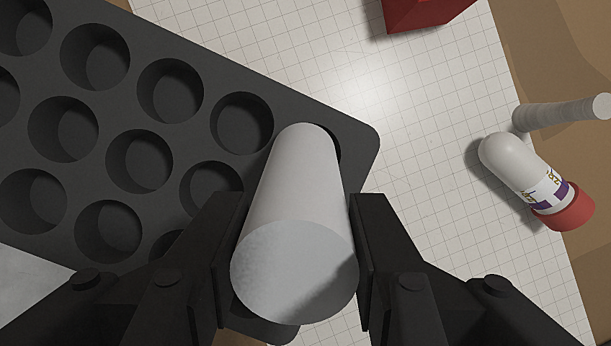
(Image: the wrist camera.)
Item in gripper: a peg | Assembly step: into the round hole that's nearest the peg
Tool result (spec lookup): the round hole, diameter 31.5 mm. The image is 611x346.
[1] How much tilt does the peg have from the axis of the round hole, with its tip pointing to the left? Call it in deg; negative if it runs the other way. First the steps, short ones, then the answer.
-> Tip at (303, 153)
50 mm back along its center line: (300, 200)
If it were straight, that would be at (317, 152)
The difference has a component of 16.1 px to the left
At about 2.92 px/mm, that's 16.1 / 2.92 = 5.5 mm
Its back end leans asin(5.5 / 50) = 6° that way, so its tip points to the right
=> -6
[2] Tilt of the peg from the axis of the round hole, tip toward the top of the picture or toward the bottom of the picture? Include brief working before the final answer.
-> Tip at (303, 153)
50 mm back along its center line: (300, 200)
If it were straight, that would be at (317, 152)
The difference has a component of 48.1 px toward the bottom of the picture
At about 2.93 px/mm, that's 48.1 / 2.93 = 16.4 mm
Its back end leans asin(16.4 / 50) = 19° that way, so its tip points toward the top of the picture
=> up
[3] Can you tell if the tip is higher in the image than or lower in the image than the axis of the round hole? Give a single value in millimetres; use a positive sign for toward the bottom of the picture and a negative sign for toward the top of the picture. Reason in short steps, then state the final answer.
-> Tip at (303, 153), round hole at (310, 154)
Gap along the axis ≈ 6.5 mm
Pushed straight in, it lands at (302, 153)
Its miss has a component of 0.6 px toward the top of the picture
Scale that way ≈ 1.99 px/mm
Offset = 0.6 / 1.99 = 0.3 mm
=> -0.3
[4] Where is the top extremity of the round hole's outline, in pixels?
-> (310, 123)
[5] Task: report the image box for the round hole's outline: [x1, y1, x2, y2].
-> [279, 123, 340, 185]
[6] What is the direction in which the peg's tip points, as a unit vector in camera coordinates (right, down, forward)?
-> [0.02, -0.37, 0.93]
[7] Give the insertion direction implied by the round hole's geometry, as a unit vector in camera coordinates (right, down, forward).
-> [-0.10, -0.05, 0.99]
